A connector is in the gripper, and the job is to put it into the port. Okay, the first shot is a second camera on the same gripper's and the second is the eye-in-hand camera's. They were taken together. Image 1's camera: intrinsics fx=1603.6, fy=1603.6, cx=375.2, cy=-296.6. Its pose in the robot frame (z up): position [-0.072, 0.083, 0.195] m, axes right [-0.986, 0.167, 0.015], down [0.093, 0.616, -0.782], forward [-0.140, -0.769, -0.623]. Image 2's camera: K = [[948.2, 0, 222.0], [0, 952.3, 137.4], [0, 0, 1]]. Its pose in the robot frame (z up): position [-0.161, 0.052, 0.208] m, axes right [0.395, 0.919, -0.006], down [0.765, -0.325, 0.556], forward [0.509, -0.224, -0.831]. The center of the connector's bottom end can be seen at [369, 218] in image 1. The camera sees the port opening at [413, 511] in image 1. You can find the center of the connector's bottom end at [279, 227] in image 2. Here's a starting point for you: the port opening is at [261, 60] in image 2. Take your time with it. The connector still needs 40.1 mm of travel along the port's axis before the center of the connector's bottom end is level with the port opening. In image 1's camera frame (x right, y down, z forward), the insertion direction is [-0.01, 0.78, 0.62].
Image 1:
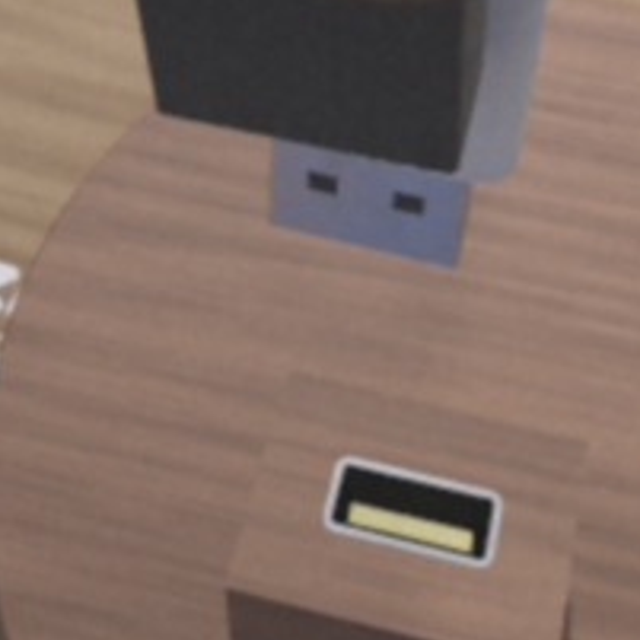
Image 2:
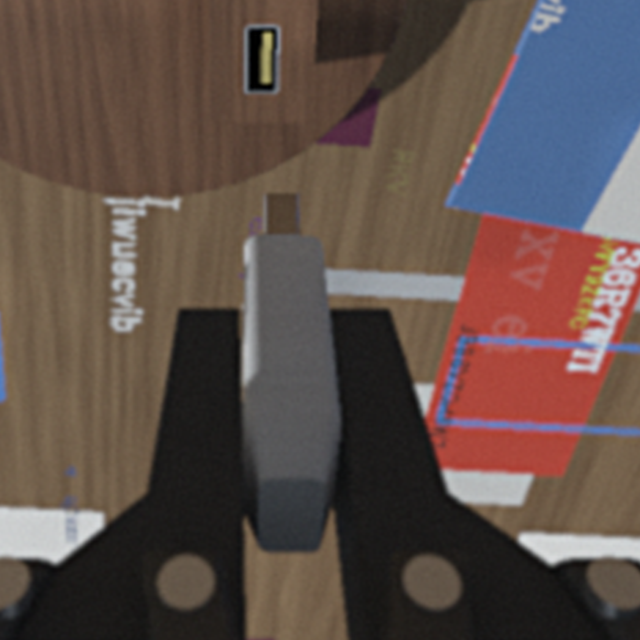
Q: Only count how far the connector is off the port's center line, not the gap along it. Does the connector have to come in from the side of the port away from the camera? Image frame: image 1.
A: No

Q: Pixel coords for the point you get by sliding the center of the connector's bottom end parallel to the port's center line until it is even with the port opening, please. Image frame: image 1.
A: [363, 516]

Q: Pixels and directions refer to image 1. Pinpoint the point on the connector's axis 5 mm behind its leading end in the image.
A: [373, 169]

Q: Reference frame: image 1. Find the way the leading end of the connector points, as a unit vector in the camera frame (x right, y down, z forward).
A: [-0.05, 0.79, 0.61]

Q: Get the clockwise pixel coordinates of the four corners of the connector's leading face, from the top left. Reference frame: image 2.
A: [264, 191], [298, 192], [294, 262], [262, 261]

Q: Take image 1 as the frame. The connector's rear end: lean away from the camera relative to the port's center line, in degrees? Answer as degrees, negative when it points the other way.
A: 1

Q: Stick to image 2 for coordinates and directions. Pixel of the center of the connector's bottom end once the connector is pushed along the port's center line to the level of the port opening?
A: [269, 79]

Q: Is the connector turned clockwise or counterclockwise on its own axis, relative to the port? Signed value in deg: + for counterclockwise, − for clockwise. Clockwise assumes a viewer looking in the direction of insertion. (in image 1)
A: 0

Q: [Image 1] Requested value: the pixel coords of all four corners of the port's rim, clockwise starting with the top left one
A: [344, 462], [496, 499], [485, 562], [328, 523]

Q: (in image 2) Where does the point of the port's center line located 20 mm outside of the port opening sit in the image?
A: [265, 124]

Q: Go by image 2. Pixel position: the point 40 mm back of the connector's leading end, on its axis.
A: [289, 469]

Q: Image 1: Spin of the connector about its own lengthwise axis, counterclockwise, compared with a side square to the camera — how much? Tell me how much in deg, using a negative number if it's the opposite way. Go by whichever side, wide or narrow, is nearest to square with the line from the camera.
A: -10

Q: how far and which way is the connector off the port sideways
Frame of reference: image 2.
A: 1 mm right

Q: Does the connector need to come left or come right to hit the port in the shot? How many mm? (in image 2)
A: Left, 1 mm
